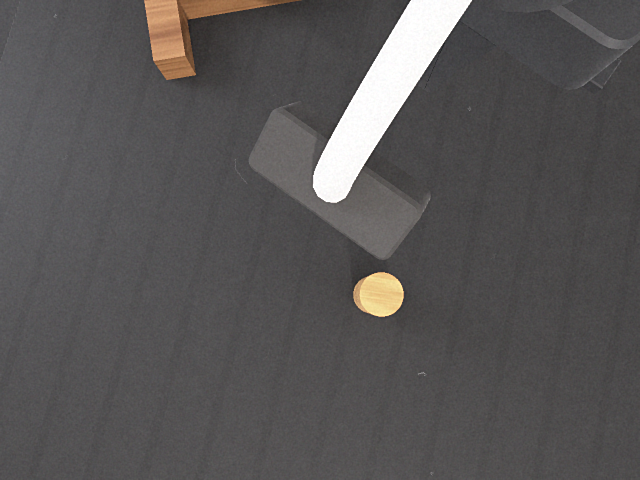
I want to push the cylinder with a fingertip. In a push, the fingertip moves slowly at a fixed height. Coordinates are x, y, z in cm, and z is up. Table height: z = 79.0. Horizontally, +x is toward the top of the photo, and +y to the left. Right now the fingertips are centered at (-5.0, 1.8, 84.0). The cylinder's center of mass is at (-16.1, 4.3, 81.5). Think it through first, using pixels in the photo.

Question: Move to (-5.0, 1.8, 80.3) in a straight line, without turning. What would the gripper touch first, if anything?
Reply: Path of the gripper's tip: (426, 87) to (413, 112)
Height above the table: 5.0 cm to 1.3 cm
Nothing is in the way.
Answer: Nothing
